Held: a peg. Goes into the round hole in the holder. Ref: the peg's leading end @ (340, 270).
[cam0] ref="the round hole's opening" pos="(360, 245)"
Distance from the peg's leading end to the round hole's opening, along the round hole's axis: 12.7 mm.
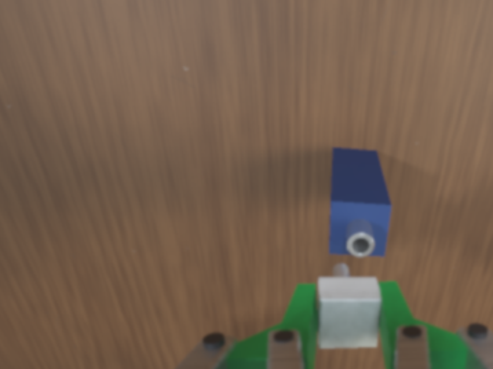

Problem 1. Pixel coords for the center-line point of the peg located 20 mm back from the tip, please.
(346, 302)
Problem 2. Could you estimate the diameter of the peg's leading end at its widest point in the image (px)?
16 px
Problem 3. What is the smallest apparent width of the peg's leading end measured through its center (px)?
14 px
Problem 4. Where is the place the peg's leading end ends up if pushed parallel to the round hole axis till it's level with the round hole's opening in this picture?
(340, 252)
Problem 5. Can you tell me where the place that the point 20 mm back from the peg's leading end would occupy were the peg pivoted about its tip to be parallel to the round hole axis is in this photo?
(341, 305)
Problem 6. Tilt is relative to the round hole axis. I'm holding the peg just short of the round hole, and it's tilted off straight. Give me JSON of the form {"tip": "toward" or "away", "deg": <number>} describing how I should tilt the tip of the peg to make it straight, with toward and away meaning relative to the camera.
{"tip": "toward", "deg": 3.7}
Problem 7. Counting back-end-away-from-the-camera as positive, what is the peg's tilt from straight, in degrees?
-3.7 degrees
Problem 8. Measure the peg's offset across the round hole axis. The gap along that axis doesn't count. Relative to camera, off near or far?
Far
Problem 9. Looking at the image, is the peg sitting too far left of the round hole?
Yes
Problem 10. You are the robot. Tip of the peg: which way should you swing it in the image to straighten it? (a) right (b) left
a
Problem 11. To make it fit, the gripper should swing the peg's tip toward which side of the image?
Right
